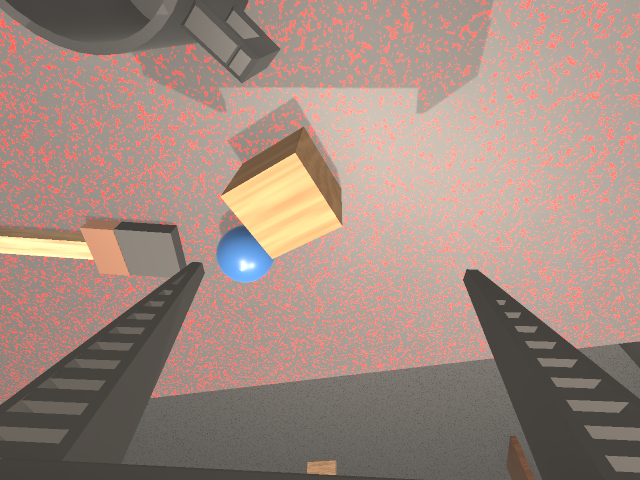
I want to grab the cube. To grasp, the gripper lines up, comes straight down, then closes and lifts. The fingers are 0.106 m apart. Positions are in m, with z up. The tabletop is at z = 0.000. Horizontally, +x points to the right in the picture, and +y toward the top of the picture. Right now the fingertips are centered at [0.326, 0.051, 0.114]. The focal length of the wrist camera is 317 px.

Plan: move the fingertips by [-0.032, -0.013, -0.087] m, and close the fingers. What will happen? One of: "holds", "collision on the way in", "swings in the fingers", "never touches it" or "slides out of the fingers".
holds

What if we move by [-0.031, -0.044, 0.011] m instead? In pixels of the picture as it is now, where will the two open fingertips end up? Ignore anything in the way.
[149, 352] and [378, 361]

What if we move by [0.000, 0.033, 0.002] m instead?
[181, 198] and [491, 204]

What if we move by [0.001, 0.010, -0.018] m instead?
[216, 224] and [459, 229]

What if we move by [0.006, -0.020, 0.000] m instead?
[225, 302] and [466, 309]

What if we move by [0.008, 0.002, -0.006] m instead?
[226, 255] and [480, 262]

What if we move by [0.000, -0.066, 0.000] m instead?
[229, 364] and [431, 372]

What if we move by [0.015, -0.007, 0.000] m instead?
[241, 281] and [496, 288]

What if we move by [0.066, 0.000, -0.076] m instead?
[354, 190] and [535, 193]
